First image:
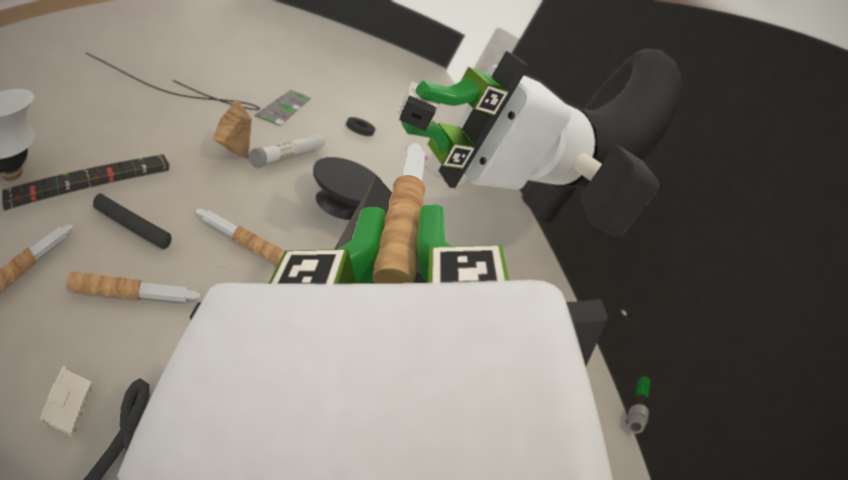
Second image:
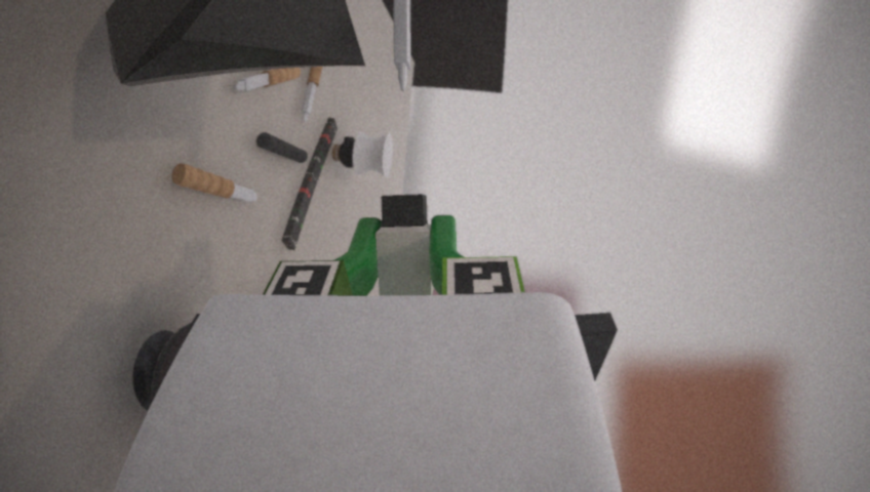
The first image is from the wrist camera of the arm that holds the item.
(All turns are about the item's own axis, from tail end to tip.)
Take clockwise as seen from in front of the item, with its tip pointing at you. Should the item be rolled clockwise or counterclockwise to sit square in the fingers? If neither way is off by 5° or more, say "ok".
Clockwise
